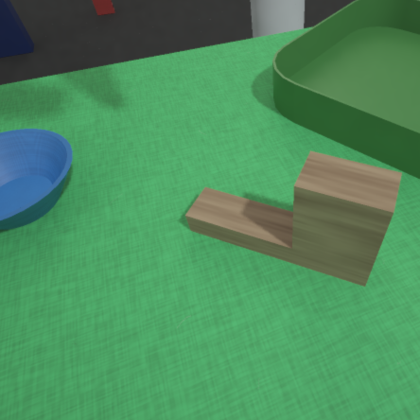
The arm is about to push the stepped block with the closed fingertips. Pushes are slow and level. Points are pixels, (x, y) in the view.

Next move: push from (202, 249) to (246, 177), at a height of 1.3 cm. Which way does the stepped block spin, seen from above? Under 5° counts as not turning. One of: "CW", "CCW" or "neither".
CW
